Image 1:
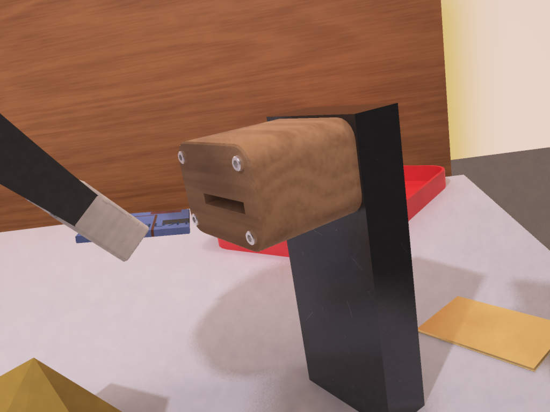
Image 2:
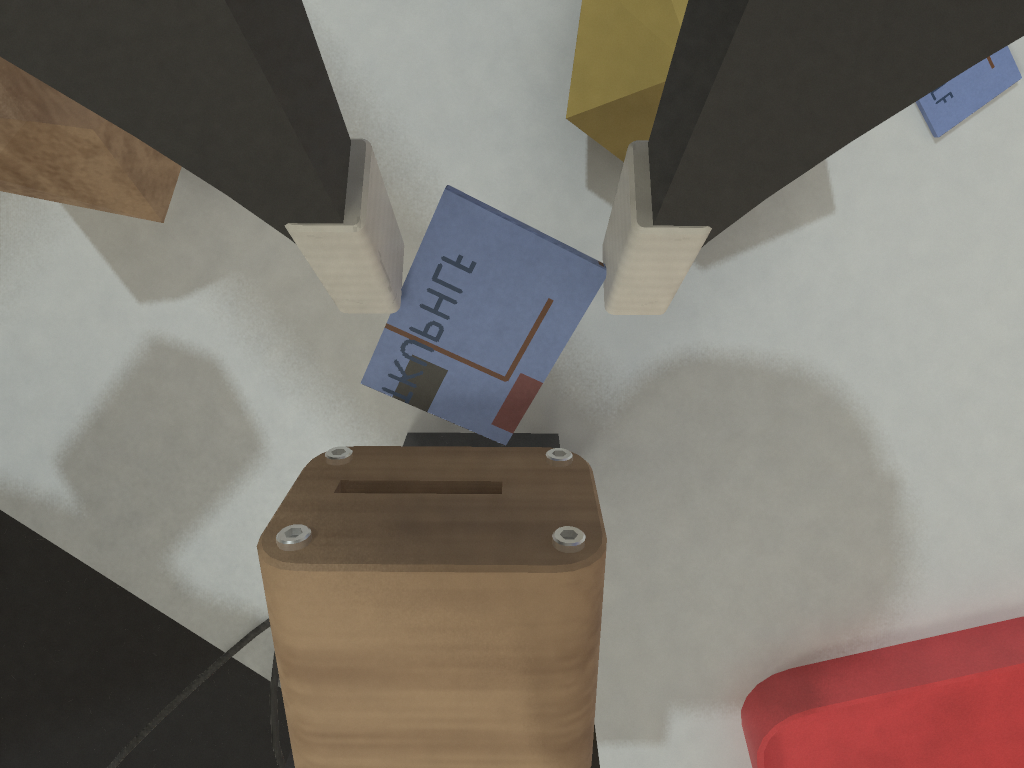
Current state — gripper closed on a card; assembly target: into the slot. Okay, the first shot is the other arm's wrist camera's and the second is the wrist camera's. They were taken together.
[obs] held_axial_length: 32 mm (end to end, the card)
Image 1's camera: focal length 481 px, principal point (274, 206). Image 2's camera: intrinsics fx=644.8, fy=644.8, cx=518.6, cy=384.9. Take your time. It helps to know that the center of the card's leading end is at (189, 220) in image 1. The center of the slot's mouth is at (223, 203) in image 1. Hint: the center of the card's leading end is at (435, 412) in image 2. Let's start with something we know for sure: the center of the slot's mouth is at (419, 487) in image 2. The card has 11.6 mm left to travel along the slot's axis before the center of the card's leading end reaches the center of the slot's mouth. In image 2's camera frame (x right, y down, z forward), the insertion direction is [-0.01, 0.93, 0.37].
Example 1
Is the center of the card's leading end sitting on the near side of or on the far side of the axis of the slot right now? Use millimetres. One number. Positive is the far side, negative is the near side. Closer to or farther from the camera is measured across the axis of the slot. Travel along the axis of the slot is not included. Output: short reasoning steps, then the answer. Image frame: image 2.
Image 2: leading end at (435, 412), slot at (419, 487)
Image 1: leading end at (189, 220), slot at (223, 203)
Let g be the gap along the axis, d the offset away from image 2's camera, and s the offset to the right in image 2
s ≈ 3.0 mm
In image 2 it looks 11.1 mm out along the axis: 0.86 g + 0.51 d - 0.01 s = 11.1
In image 1 it looks 1.9 mm across the axis (down is positive): 0.99 d - 0.12 s = 1.9
Solving: g = 11.6 mm, d = 2.3 mm
=> 2.3
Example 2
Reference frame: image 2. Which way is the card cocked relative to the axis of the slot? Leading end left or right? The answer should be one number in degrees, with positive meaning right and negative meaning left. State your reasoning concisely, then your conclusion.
Leading end at (435, 412)
30 mm back along its center line: (523, 241)
If it were straight, that would be at (426, 211)
The difference has a component of 92.7 px right
At about 7.44 px/mm, that's 92.7 / 7.44 = 12.5 mm
Its rear end leans asin(12.5 / 30) = 25° that way, so its leading end points left
=> -25
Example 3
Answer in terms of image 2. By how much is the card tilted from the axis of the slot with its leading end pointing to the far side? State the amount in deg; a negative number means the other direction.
12
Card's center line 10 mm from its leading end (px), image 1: (157, 223)
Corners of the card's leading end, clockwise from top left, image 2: (363, 377), (505, 438), (505, 446), (359, 384)
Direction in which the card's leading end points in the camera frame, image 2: [-0.45, 0.77, 0.45]
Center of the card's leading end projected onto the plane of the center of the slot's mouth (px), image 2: (438, 478)
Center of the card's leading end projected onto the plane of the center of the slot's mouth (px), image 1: (220, 209)
